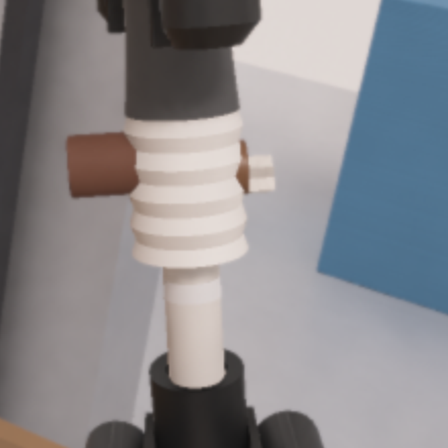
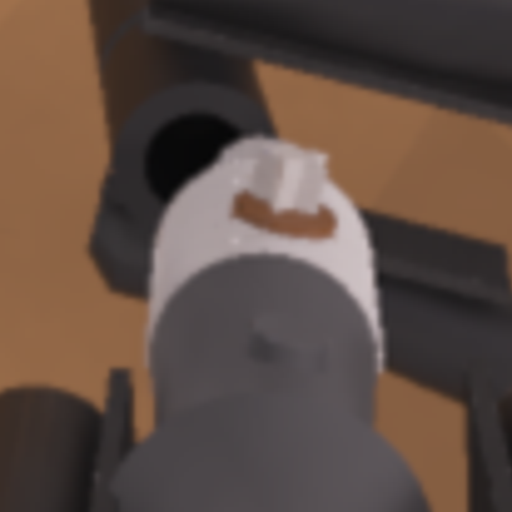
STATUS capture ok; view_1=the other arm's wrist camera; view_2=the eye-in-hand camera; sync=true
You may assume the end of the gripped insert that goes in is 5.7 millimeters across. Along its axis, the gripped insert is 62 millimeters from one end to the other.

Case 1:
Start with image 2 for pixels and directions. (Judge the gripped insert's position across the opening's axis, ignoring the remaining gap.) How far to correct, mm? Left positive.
3 mm
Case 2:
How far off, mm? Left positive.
-3 mm
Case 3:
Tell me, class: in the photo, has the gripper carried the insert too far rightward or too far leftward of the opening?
It has carried it too far rightward.
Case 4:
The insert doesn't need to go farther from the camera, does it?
No, it doesn't.
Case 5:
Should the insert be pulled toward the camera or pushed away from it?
pulled
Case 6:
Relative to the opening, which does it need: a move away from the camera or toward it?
toward
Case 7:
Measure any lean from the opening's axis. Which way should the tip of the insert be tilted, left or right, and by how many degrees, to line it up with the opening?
Left, 5.1 degrees
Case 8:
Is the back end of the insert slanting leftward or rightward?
It slants leftward.
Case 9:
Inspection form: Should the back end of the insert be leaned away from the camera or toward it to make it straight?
The back end should be leaned 3.7° away from the camera.
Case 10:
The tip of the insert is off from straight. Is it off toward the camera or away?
away
